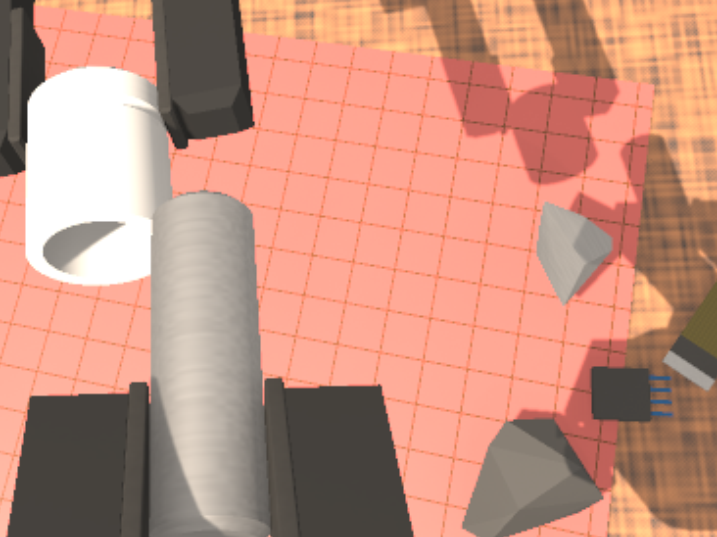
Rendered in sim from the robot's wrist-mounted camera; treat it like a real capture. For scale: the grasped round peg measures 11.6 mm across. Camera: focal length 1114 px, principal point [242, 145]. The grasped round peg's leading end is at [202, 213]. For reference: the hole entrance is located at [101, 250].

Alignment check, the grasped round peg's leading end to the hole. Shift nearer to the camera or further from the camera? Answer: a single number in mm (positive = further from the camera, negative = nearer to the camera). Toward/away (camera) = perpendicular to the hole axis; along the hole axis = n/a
16.8
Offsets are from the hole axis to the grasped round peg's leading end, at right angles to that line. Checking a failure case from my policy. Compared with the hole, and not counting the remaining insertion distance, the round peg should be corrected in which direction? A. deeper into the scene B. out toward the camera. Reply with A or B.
A
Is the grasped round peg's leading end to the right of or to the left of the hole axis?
Right
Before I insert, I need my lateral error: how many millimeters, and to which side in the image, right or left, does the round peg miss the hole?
12.3 mm, right
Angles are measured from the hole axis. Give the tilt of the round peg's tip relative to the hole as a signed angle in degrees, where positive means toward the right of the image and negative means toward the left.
+3.1°
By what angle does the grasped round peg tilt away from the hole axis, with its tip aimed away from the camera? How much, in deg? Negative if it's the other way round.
1.4
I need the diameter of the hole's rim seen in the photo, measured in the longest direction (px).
116 px
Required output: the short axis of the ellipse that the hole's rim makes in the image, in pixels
56 px
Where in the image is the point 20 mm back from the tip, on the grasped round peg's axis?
[206, 377]
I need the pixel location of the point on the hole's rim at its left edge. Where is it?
[43, 254]
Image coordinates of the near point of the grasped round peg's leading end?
[202, 190]
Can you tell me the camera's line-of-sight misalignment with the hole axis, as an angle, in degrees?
60.9°
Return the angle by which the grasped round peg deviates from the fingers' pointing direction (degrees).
23.7°
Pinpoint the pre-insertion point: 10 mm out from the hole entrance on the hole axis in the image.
[103, 321]
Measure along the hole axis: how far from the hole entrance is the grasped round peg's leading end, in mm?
5.4 mm
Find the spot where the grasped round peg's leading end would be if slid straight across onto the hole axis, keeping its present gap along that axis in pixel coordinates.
[102, 288]
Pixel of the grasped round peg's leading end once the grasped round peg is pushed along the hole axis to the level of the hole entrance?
[198, 173]
